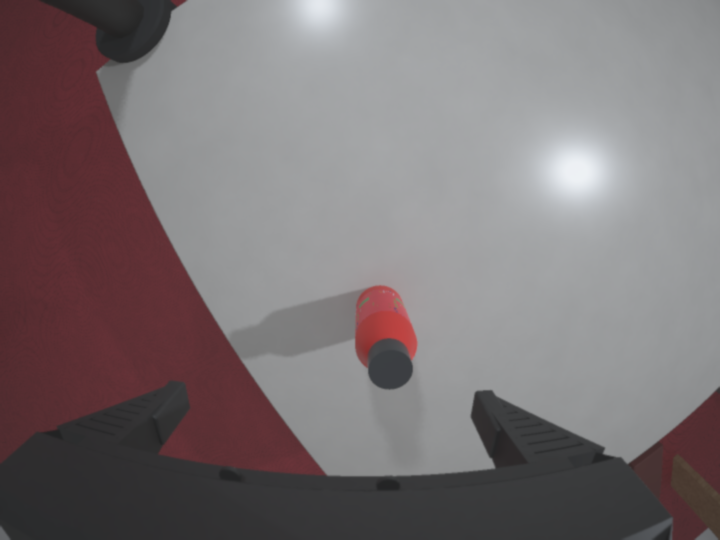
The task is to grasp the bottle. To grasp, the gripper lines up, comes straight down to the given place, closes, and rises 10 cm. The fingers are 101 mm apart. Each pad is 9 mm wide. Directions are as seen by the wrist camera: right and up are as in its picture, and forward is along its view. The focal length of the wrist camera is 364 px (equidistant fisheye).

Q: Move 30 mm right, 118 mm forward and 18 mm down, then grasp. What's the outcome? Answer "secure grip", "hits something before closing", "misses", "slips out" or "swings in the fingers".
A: secure grip
